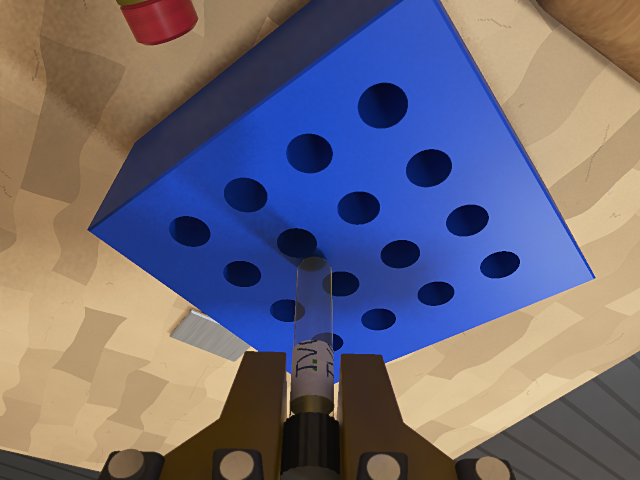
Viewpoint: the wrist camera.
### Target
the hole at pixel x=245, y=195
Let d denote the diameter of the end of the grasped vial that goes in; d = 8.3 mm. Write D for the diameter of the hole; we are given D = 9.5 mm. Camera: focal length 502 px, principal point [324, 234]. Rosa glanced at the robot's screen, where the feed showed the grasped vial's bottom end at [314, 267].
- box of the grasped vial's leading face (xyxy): [299, 256, 330, 278]
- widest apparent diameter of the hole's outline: 44 px
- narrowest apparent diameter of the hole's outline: 34 px
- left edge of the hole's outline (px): [223, 193]
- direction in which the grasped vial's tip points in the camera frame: [0.00, -0.66, 0.75]
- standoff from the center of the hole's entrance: 1.2 mm
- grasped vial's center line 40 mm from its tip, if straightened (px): [309, 424]
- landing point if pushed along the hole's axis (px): [314, 264]
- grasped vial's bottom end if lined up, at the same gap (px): [245, 199]
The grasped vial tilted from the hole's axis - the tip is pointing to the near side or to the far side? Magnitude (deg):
far side, 0.4°
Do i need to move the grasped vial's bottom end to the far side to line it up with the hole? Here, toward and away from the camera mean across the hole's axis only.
no
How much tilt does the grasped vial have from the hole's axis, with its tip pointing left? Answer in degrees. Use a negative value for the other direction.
0.4
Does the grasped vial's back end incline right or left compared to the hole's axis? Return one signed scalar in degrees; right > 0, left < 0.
0.4
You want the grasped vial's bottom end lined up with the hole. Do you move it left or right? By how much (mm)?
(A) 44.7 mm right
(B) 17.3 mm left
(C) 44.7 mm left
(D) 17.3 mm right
B
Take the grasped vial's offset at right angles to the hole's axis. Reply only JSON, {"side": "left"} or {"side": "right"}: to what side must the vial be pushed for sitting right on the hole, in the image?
{"side": "left"}
